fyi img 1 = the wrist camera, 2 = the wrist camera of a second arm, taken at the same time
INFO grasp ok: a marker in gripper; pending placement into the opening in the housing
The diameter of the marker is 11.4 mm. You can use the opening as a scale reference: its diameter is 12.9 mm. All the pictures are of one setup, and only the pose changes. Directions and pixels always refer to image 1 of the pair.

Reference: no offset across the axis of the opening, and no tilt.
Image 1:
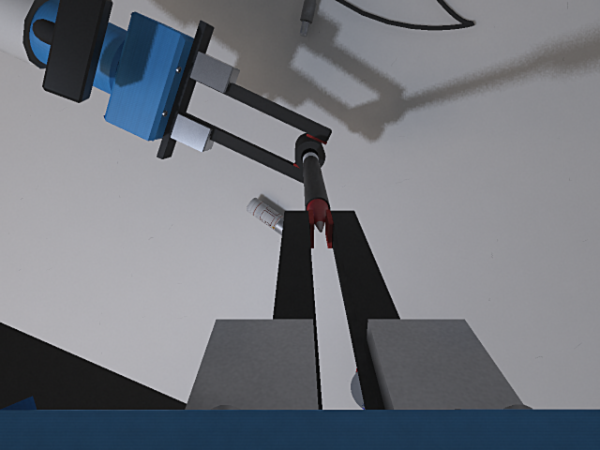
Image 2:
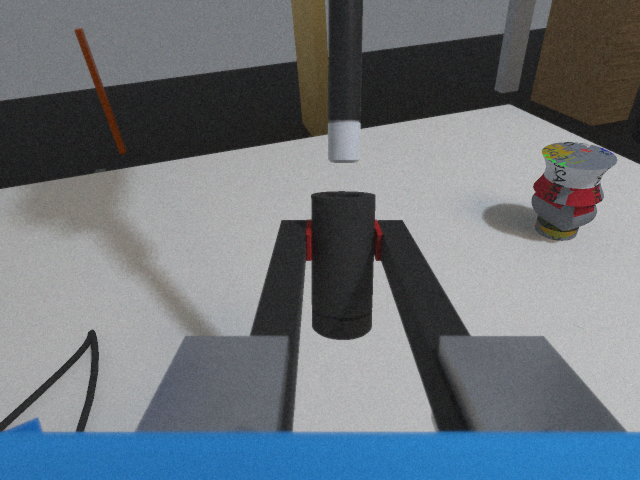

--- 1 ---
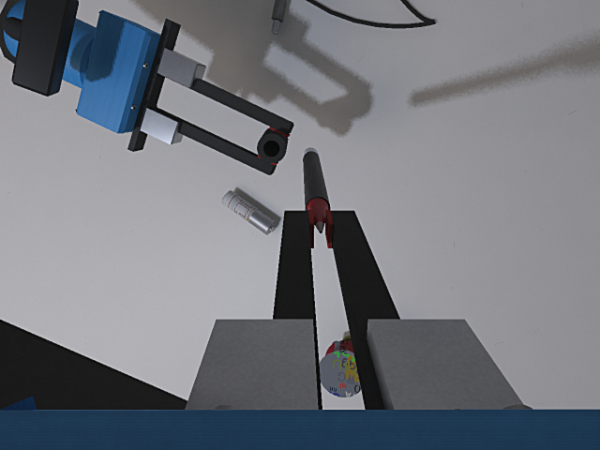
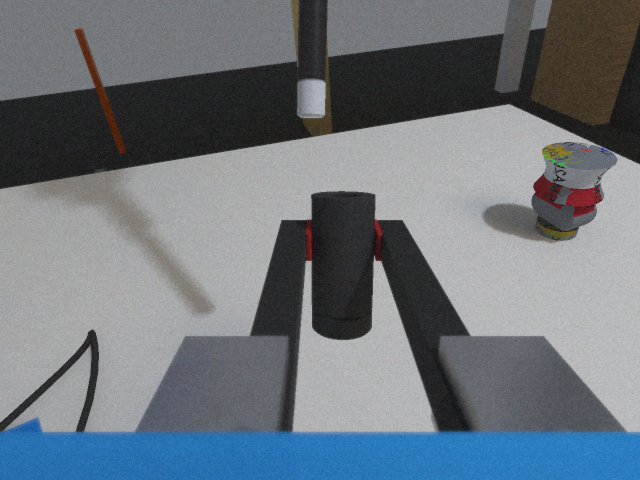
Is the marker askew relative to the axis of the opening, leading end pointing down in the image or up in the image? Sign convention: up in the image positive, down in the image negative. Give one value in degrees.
2
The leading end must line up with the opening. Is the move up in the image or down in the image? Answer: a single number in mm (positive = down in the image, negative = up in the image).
0.0
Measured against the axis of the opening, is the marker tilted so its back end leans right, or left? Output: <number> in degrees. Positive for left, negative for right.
0
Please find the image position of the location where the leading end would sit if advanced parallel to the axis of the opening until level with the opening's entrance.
(309, 148)
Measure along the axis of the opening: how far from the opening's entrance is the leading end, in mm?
28.8 mm
